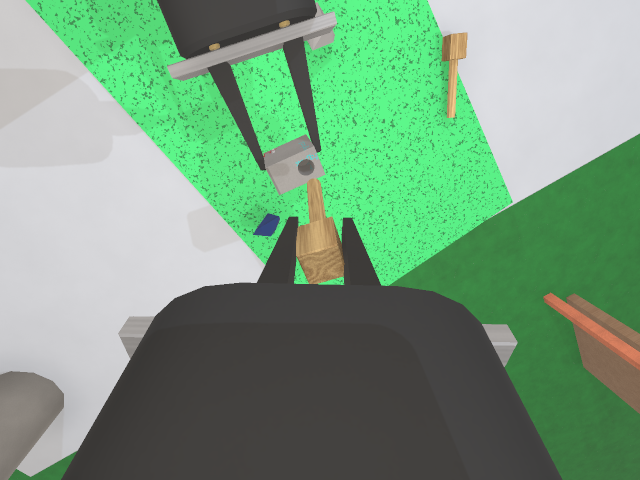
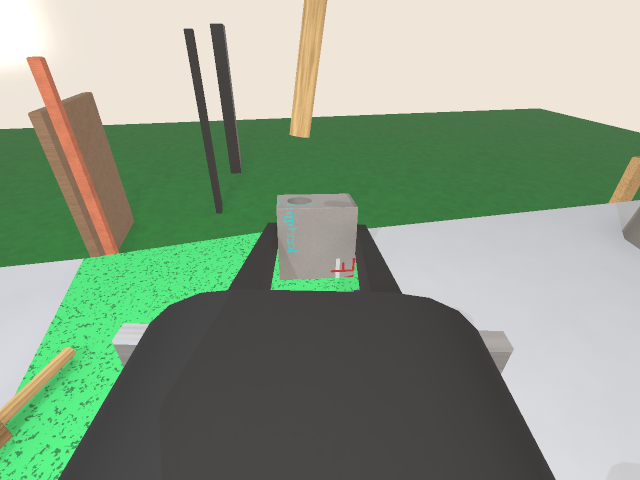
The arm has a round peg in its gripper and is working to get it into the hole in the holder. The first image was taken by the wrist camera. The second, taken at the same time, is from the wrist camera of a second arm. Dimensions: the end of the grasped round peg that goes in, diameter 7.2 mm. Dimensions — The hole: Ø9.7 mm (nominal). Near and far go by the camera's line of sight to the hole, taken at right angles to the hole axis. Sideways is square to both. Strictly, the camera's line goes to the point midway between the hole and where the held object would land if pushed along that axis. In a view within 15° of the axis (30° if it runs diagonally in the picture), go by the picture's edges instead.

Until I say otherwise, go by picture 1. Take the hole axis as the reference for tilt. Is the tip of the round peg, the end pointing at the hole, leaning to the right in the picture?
Yes
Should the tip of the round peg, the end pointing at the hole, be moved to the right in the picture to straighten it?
No
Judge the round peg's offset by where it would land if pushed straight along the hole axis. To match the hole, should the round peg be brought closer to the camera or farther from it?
Closer
